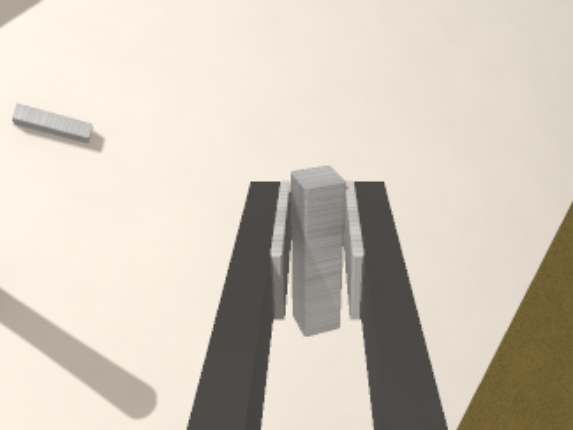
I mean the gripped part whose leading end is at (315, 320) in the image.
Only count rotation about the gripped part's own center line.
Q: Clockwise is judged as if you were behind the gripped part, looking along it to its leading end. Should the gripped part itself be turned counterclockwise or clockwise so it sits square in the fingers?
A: clockwise

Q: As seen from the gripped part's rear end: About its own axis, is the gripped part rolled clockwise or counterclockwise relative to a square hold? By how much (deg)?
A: counterclockwise, 22 degrees
